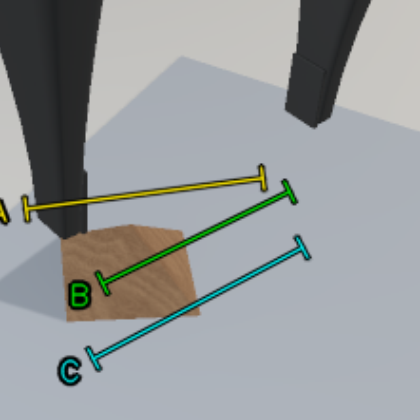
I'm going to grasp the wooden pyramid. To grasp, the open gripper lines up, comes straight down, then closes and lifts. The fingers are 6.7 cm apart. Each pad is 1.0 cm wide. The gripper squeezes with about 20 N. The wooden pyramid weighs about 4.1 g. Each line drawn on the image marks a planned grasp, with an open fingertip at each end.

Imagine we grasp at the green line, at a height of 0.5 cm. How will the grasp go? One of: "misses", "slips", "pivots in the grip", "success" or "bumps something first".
bumps something first
